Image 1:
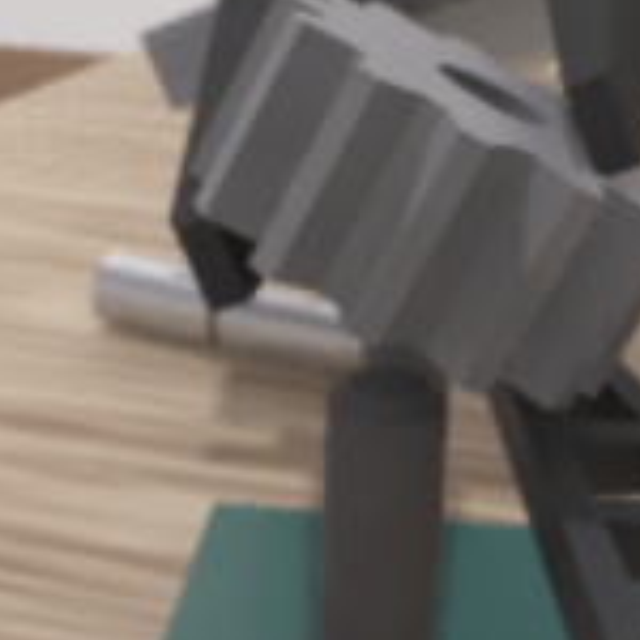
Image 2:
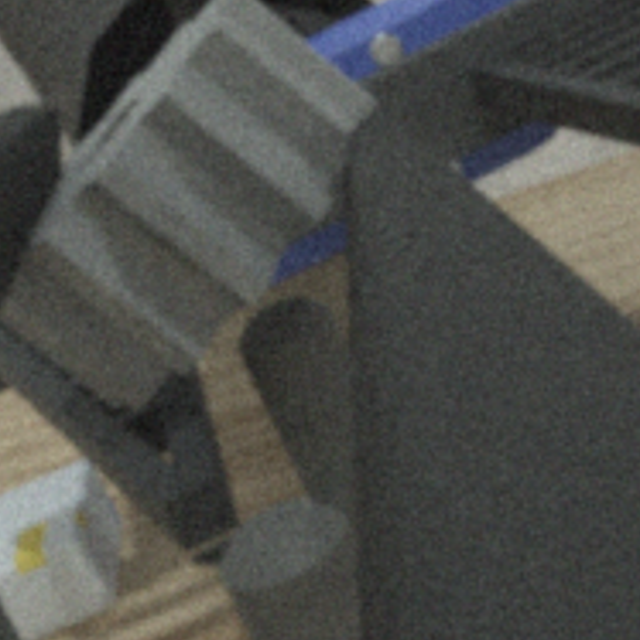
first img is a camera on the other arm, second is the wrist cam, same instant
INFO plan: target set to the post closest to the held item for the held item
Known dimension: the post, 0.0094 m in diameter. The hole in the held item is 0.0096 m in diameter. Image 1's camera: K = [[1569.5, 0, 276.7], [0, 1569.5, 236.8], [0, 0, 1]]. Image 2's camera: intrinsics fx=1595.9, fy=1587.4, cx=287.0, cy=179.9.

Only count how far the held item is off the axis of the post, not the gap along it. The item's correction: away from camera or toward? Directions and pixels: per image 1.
Toward the camera.

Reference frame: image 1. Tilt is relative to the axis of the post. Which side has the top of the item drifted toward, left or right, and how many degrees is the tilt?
Right, 26°
